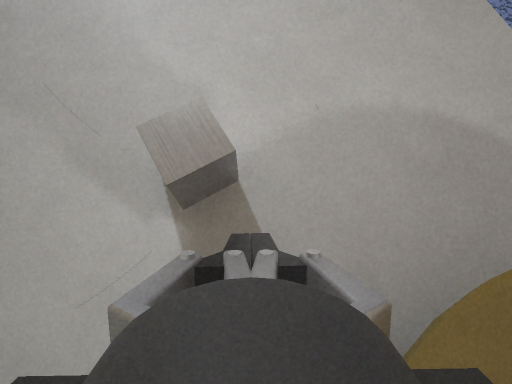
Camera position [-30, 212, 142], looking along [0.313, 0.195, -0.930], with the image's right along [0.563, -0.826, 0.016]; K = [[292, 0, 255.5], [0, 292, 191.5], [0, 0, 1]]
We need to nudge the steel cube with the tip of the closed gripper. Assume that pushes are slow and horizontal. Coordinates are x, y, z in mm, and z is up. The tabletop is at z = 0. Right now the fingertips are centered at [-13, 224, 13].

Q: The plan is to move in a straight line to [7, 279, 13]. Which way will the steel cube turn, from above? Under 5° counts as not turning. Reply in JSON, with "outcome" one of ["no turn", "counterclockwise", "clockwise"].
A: {"outcome": "clockwise"}
